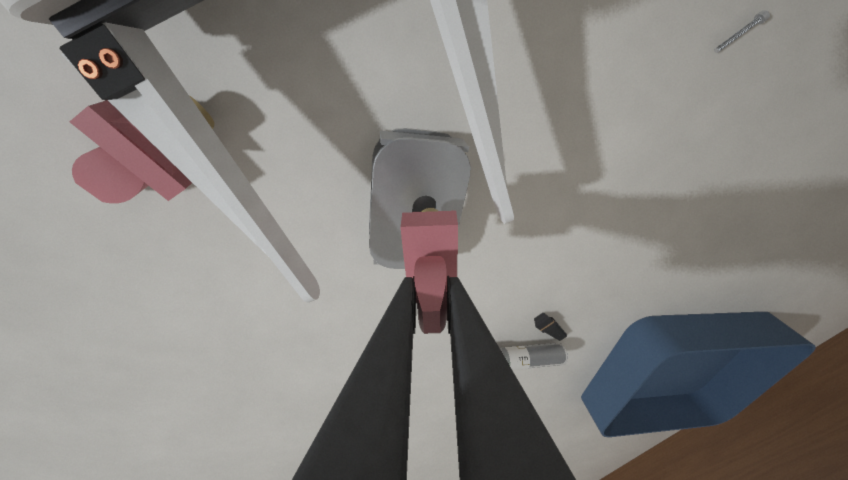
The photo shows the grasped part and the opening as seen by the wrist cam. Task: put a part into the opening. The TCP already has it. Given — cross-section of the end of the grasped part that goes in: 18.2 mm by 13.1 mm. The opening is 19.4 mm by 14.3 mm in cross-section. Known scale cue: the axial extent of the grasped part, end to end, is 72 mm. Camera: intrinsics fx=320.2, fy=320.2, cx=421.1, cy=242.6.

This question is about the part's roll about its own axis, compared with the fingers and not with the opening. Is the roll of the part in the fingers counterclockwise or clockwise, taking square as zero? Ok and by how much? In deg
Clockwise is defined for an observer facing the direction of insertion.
2° counterclockwise
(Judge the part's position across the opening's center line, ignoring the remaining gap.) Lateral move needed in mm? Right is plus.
-1.7 mm
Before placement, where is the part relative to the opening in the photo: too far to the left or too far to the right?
It's too far to the right.
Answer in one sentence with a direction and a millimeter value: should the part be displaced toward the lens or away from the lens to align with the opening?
It should be displaced 1.2 mm toward the lens.
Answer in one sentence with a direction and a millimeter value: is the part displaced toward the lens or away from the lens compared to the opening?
It is displaced 1.2 mm away from the lens.
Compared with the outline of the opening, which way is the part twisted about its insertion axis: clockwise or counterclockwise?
It's twisted counterclockwise.
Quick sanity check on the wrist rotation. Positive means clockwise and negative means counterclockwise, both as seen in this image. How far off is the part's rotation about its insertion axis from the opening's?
-11°
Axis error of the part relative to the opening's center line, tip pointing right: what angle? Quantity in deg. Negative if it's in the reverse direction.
9
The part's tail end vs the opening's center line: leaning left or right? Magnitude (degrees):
9° left
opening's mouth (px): x=424, y=210
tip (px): x=430, y=221
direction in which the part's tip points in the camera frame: [0.02, -0.58, 0.81]
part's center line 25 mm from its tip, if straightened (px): x=439, y=247
